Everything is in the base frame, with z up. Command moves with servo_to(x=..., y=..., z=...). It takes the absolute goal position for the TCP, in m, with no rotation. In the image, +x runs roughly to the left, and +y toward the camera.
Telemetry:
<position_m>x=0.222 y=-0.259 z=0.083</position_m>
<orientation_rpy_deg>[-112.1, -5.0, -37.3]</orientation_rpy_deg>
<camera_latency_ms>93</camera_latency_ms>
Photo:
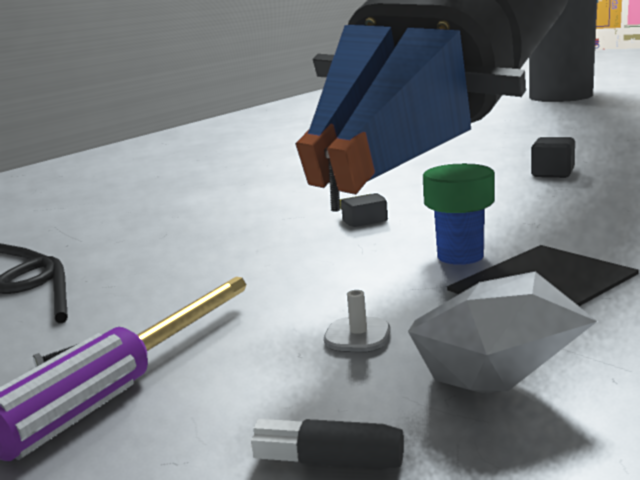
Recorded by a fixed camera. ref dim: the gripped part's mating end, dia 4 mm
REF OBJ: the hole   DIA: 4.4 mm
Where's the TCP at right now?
x=0.222 y=-0.259 z=0.083
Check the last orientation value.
[-112.1, -5.0, -37.3]
